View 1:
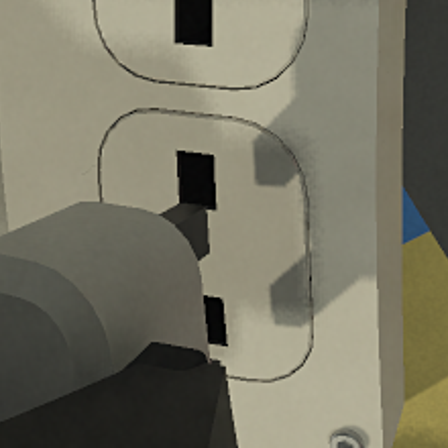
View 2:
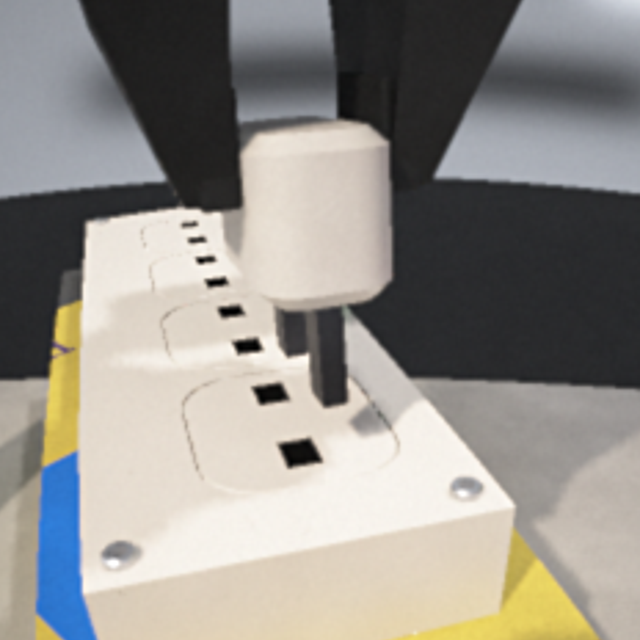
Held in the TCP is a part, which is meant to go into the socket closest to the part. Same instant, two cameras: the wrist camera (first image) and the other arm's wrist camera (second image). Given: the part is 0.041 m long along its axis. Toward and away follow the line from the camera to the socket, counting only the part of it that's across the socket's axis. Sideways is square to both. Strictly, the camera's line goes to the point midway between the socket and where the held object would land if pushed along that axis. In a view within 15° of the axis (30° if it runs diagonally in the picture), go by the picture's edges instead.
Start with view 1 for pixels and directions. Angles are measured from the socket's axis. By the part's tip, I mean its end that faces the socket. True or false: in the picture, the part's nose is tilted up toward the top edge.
False
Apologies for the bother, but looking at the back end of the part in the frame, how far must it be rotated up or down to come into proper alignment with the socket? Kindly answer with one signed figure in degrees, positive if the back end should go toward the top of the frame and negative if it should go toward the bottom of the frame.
-3°
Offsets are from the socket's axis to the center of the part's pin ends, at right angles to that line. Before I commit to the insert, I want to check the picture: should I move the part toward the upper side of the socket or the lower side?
Move it toward the upper side in the picture.
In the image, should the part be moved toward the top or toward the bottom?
Top
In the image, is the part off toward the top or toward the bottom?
Bottom
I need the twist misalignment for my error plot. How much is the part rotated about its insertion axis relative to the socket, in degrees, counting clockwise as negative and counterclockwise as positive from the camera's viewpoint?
2°
